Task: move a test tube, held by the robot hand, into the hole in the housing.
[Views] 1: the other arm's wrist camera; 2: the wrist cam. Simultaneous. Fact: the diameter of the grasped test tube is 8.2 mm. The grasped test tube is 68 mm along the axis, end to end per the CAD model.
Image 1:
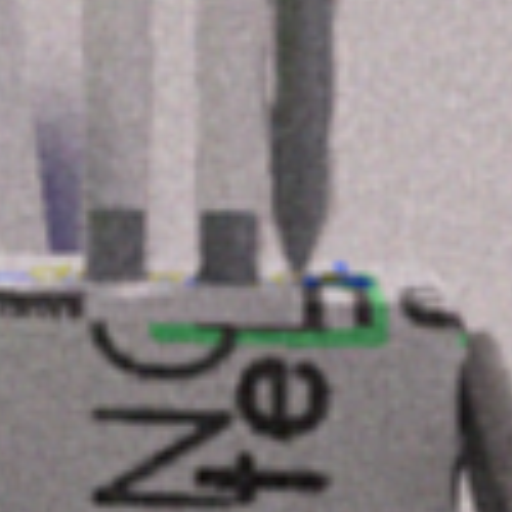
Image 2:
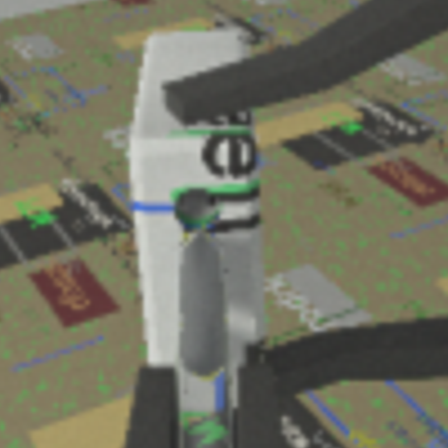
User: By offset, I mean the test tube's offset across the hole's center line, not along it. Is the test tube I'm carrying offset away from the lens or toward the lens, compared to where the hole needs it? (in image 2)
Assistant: It's offset away from the lens.
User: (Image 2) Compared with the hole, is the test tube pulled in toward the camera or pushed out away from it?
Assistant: Pushed out
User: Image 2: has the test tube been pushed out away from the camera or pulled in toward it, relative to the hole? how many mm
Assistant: pushed out away from the camera, 5.0 mm
